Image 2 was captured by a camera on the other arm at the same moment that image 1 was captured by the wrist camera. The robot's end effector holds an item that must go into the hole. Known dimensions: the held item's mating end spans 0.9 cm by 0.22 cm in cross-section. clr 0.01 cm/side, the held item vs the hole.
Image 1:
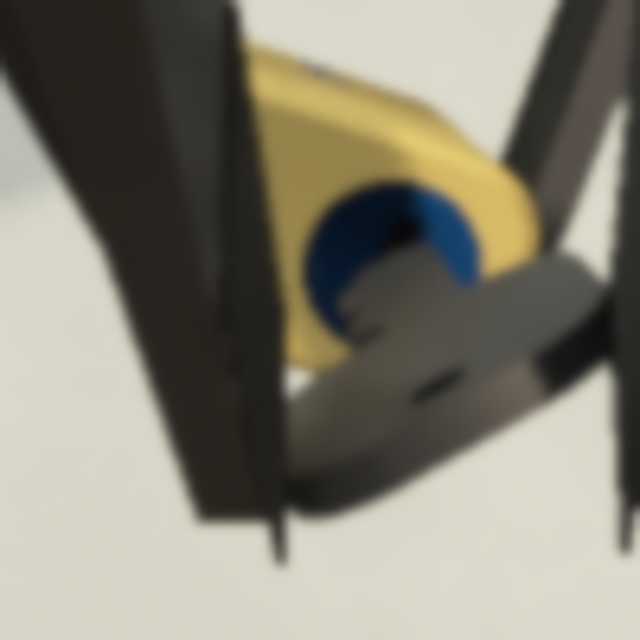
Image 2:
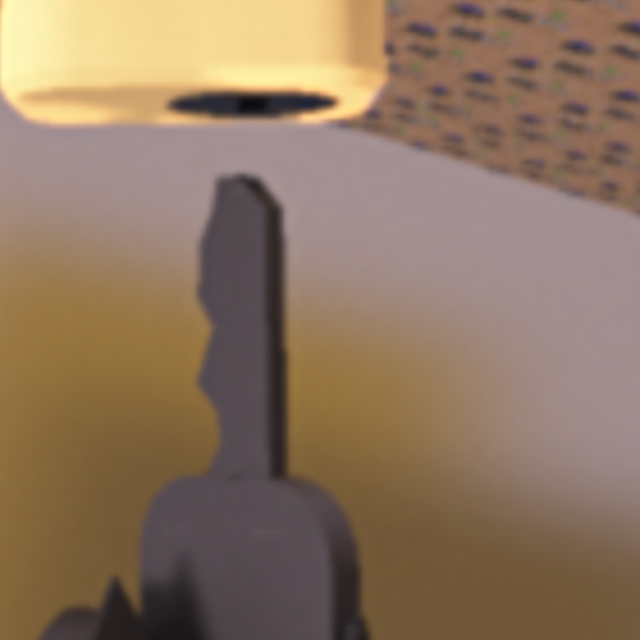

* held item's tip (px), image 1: [382, 275]
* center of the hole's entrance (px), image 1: [392, 268]
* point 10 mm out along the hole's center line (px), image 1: [405, 290]
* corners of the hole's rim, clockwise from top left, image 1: [397, 210], [427, 221], [387, 325], [358, 316]
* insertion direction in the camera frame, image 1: [-0.16, -0.39, 0.91]
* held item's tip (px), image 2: [237, 176]
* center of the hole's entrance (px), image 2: [253, 104]
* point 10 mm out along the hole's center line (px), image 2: [255, 221]
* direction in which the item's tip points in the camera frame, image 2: [-0.02, -0.99, 0.12]
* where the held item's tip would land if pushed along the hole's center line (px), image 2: [235, 104]
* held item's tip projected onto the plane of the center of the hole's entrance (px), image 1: [375, 262]
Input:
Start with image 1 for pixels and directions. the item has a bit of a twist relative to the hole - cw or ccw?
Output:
cw
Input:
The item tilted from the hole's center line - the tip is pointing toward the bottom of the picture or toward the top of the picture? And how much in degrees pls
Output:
0°
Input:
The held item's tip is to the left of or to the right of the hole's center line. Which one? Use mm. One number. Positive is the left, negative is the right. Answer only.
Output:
1.4
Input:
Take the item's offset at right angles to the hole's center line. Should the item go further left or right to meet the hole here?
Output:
right
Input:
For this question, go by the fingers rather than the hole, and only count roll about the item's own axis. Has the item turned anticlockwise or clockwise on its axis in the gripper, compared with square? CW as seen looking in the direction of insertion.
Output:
anticlockwise
